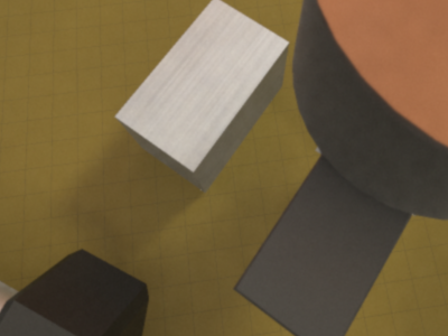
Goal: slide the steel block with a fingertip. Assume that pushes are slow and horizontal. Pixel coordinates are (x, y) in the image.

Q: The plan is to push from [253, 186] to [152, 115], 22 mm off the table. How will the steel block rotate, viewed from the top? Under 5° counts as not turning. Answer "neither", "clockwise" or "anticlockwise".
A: clockwise
